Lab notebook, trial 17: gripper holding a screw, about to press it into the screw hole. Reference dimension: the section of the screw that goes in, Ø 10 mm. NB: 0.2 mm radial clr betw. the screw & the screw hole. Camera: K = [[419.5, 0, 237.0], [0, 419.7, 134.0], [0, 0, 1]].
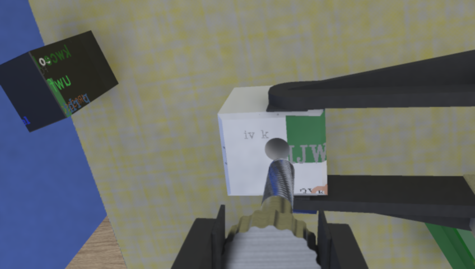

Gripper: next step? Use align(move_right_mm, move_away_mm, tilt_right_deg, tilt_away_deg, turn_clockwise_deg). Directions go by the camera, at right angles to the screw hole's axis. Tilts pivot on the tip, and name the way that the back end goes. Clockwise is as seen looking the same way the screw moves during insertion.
align(-3.1, -0.9, -1, 5, 0)
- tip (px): x=281, y=170
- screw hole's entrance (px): x=277, y=149
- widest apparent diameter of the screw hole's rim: 25 px
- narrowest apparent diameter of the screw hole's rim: 23 px
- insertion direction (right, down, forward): [0.17, -0.37, 0.91]
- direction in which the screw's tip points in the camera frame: [0.15, -0.29, 0.94]
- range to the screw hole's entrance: 17.3 cm
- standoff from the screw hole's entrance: 15.8 mm
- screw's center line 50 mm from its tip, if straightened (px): x=268, y=254
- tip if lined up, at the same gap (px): x=273, y=166
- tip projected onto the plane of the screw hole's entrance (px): x=284, y=152
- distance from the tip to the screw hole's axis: 3.2 mm
